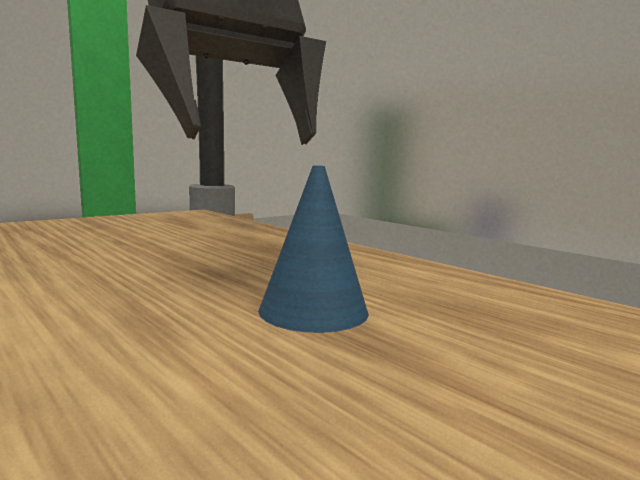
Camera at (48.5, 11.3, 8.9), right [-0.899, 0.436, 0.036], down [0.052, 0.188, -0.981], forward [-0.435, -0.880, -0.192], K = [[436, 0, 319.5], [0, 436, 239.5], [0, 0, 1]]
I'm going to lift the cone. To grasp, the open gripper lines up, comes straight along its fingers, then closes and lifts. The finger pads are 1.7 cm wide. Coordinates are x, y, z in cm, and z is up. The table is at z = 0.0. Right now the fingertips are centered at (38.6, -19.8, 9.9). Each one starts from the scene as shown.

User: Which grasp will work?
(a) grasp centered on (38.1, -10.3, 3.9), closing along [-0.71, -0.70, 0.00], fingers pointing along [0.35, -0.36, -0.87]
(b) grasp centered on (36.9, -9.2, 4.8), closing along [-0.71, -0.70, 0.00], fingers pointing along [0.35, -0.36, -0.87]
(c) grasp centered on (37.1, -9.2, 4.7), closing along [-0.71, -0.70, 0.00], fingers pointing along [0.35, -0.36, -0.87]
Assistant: (a)

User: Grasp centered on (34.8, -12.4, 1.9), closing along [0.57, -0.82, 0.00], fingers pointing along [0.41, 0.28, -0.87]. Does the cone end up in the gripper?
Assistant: No.

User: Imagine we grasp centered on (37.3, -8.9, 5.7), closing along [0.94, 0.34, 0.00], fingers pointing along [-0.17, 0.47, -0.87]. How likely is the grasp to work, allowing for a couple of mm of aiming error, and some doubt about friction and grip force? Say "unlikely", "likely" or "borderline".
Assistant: unlikely

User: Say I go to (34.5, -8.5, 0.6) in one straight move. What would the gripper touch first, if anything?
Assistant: The cone

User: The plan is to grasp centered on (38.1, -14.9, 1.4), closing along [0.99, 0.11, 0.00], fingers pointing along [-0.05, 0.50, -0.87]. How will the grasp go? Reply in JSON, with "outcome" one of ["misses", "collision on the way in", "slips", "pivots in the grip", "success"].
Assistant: {"outcome": "misses"}

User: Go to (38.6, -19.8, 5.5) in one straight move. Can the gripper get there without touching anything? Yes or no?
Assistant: Yes

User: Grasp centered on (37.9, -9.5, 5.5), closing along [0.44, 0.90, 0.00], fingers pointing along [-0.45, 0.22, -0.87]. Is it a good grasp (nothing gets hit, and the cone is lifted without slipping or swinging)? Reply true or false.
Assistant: true

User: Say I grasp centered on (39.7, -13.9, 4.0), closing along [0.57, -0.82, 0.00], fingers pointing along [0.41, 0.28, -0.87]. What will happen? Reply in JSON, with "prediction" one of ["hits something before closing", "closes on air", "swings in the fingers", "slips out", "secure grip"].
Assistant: {"prediction": "hits something before closing"}

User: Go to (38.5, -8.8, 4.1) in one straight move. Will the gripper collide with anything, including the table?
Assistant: No

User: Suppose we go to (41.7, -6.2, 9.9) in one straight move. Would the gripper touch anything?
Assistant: No
